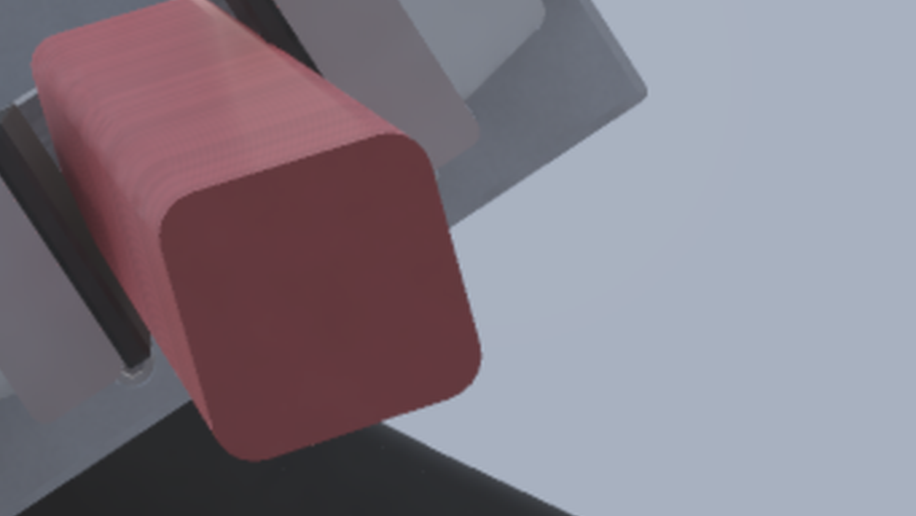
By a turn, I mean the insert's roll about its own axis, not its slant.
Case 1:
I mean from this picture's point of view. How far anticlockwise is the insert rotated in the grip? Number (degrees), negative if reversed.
-17
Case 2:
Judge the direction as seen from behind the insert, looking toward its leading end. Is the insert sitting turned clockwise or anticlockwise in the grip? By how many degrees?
anticlockwise, 17°
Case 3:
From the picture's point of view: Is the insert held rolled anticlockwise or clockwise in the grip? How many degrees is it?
clockwise, 17°
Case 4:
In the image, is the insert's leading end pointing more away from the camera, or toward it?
toward
